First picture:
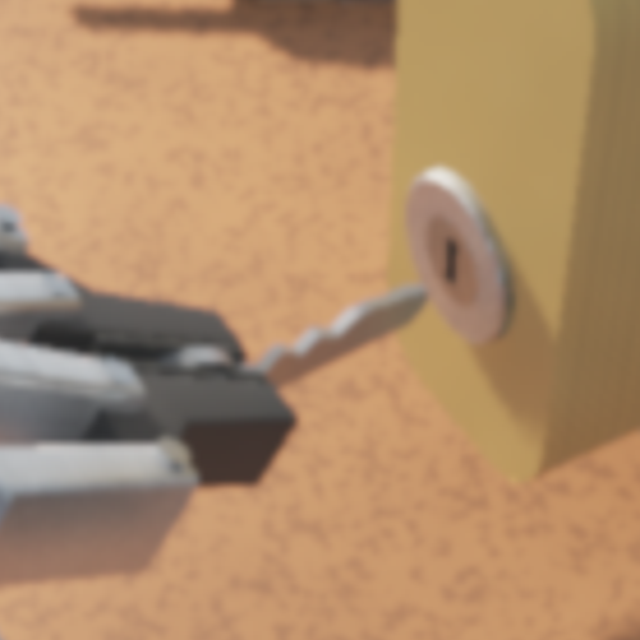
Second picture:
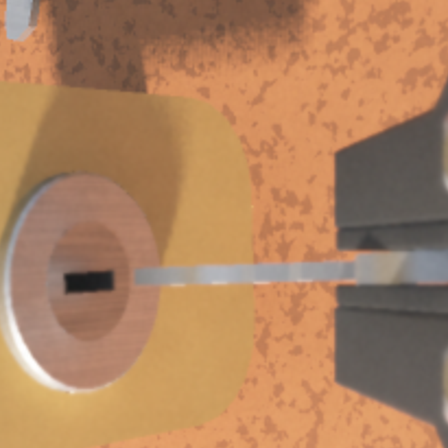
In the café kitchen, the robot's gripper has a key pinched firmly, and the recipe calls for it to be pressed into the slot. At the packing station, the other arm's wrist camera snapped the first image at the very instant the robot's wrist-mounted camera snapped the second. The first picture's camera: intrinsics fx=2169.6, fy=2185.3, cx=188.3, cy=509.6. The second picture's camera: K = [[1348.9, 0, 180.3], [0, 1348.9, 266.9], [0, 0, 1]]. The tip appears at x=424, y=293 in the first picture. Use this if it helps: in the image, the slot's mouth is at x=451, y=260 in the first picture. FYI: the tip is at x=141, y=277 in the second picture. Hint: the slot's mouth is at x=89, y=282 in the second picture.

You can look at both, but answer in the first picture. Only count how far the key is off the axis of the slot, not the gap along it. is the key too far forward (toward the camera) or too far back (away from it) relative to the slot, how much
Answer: too far back, 2.5 mm
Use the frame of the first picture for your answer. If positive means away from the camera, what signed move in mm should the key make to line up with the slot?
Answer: -2.5 mm
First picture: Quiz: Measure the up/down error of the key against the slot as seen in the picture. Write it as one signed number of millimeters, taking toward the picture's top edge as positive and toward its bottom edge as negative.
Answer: -2.8 mm
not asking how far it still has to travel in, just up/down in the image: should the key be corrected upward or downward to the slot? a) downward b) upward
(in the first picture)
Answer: b
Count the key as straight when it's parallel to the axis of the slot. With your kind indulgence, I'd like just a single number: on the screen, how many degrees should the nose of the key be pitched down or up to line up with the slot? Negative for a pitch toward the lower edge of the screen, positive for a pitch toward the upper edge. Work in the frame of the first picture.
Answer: -3.3°
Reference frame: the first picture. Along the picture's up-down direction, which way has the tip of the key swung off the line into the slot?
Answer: Upward
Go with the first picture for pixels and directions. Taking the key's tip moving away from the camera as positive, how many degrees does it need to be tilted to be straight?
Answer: 1.5°
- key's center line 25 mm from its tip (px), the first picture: x=276, y=366
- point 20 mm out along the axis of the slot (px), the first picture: x=332, y=310
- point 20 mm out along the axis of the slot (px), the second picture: x=222, y=283
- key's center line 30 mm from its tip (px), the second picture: x=366, y=270
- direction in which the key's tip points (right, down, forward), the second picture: [-0.79, 0.03, 0.61]
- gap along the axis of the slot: 4.8 mm
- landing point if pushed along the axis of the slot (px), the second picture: x=111, y=276
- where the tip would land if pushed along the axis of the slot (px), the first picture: x=451, y=281
